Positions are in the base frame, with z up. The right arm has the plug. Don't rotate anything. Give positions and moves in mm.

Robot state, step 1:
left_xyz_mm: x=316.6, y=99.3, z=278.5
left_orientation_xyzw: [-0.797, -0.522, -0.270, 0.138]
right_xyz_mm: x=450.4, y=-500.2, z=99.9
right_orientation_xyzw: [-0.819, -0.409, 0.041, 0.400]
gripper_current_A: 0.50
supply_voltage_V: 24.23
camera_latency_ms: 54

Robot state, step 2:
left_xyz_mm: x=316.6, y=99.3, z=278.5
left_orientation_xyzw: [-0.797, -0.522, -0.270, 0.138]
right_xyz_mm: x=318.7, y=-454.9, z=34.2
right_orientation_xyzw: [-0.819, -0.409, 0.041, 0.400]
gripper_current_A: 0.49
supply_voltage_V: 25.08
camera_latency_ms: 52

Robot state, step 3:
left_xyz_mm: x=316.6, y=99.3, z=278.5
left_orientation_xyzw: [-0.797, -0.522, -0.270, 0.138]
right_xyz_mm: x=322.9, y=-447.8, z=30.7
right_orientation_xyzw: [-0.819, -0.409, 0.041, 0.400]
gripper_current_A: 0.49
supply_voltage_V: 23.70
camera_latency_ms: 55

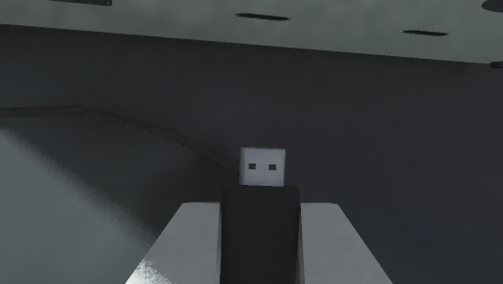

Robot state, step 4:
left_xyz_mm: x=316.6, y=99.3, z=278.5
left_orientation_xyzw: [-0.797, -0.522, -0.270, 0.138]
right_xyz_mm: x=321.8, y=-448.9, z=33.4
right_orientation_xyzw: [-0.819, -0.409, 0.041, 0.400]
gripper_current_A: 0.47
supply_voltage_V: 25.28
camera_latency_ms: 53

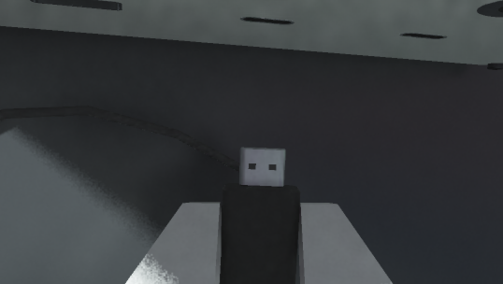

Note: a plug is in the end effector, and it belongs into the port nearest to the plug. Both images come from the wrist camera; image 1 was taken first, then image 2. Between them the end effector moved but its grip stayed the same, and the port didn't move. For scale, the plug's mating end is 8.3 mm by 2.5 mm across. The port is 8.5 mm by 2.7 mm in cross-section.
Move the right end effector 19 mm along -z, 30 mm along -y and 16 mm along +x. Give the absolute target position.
x=337.8, y=-478.9, z=14.4
